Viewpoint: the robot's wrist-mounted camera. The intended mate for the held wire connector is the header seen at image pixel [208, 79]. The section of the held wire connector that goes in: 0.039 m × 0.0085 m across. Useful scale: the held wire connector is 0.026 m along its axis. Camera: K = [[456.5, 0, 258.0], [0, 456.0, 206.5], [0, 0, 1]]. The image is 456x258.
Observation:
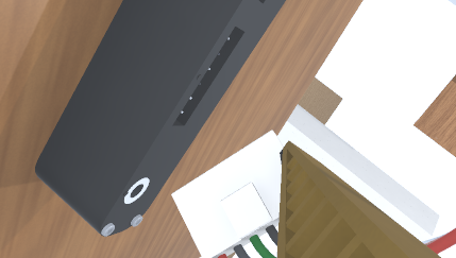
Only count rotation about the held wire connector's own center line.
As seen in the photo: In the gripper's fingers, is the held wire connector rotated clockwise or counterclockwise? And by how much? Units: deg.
16 degrees clockwise

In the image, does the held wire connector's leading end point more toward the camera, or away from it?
away
